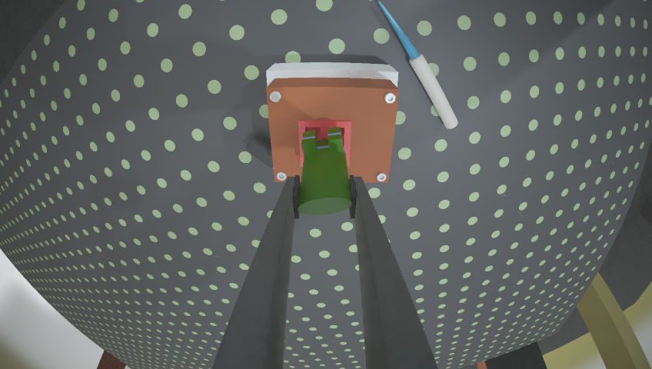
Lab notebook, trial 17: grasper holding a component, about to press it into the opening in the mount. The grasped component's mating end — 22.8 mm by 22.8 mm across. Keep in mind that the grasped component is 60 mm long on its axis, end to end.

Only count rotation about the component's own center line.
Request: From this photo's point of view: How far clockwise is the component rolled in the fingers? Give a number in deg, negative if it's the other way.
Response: -9

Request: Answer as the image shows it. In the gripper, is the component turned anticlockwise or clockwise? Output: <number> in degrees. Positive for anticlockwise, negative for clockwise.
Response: +9
